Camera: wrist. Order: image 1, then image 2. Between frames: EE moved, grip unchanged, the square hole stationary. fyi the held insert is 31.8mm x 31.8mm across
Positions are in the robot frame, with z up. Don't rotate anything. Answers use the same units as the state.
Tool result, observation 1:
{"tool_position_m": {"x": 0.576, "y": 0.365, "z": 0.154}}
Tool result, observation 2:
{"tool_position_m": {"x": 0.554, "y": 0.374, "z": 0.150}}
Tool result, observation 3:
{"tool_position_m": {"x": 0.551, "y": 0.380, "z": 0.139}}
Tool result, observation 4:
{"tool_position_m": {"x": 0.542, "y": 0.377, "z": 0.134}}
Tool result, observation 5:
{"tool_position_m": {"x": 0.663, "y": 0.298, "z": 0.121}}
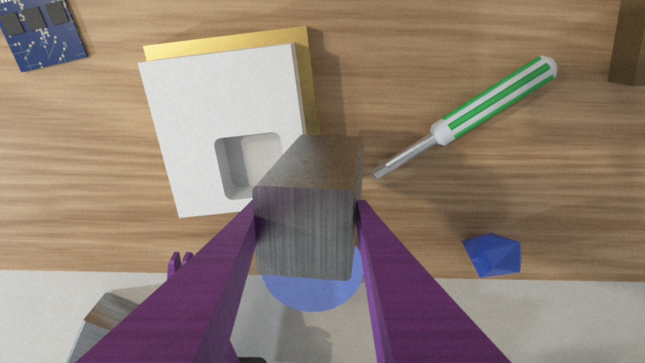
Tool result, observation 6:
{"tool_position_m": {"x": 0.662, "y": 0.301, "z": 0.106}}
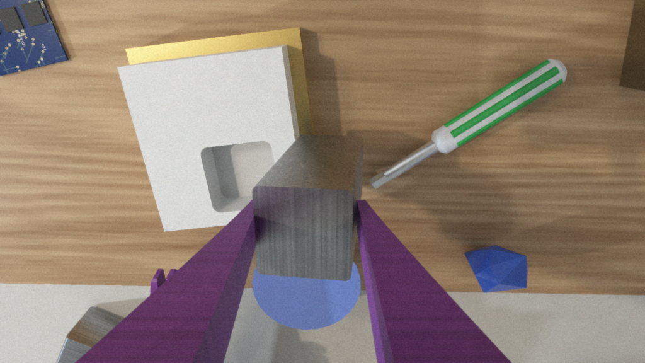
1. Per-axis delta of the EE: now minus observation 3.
{"x": 0.111, "y": -0.079, "z": -0.033}
